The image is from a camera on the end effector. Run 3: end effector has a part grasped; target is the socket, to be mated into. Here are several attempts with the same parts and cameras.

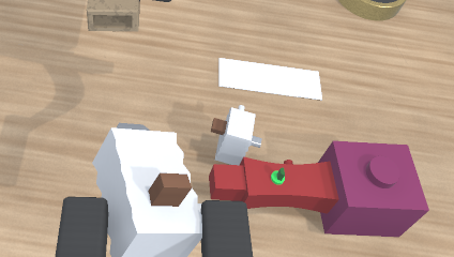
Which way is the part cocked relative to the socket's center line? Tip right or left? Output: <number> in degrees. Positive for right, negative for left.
-14.4
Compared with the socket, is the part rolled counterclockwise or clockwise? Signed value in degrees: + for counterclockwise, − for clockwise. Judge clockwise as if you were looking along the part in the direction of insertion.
-22.7
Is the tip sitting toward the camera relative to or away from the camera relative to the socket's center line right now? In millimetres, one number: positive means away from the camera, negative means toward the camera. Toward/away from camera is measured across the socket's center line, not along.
3.7

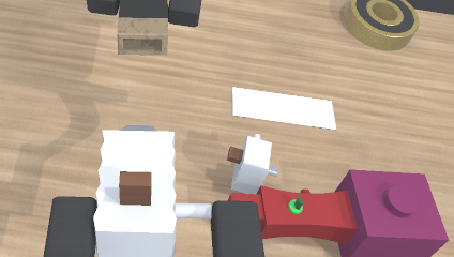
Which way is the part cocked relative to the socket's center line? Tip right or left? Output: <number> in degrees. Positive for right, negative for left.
0.0
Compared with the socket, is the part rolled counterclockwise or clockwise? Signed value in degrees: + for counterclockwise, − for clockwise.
0.0
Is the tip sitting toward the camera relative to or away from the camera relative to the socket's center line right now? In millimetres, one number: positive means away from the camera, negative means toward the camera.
0.0

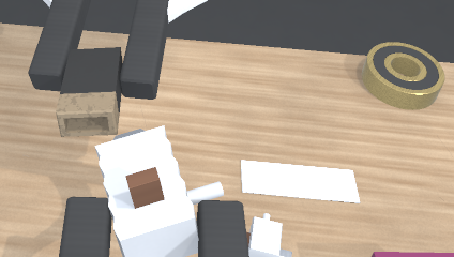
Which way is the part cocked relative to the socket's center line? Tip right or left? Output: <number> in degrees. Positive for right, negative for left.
-15.5
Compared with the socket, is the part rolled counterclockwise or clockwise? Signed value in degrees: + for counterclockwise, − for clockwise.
5.0
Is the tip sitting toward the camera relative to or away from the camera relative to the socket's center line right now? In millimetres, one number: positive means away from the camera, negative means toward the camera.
0.9

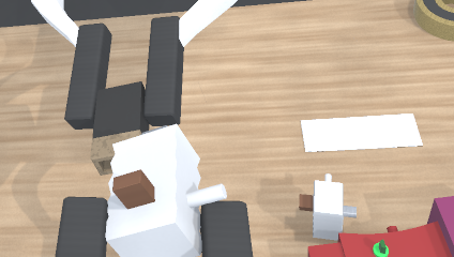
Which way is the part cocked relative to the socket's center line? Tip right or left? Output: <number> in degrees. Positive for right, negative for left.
1.0
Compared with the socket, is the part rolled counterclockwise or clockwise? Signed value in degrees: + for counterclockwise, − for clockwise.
9.4
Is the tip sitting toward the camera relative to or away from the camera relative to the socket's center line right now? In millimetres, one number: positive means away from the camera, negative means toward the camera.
-20.7

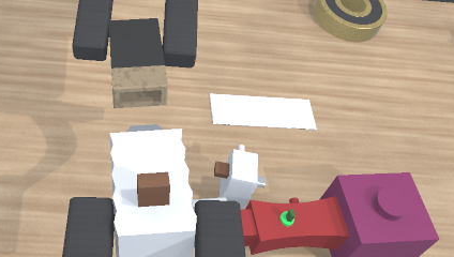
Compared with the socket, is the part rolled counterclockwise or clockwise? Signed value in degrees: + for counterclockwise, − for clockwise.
0.0
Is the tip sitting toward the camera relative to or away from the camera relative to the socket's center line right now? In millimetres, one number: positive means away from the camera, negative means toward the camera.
-1.9

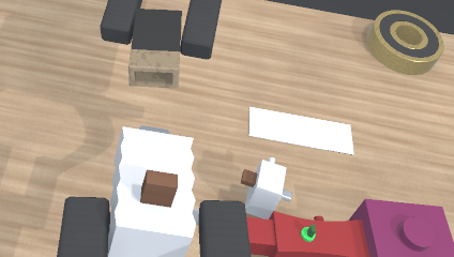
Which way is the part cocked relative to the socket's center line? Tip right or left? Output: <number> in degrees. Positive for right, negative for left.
-2.0
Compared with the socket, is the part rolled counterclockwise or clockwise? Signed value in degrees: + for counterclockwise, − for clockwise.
-10.5
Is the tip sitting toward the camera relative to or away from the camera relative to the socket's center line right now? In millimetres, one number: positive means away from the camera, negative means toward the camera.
-6.5

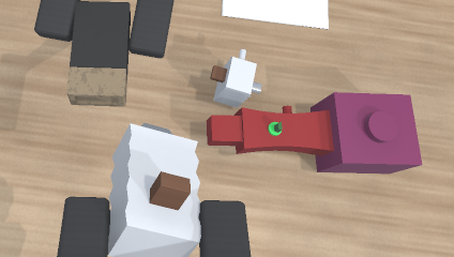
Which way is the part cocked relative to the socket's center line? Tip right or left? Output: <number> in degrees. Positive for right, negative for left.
0.3
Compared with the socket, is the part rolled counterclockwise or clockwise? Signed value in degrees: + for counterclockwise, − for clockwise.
-20.4
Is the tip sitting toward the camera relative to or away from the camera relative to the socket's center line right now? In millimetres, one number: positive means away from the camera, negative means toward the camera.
-0.7

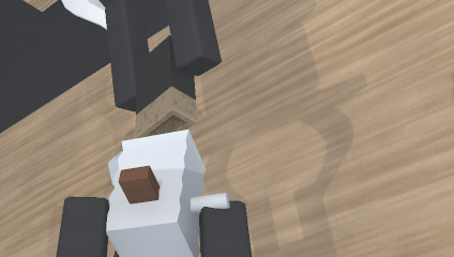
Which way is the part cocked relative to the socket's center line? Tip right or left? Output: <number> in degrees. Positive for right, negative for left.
7.2
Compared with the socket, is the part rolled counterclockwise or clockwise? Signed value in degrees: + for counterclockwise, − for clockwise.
-29.9
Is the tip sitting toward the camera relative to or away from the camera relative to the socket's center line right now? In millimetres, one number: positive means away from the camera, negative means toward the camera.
0.1
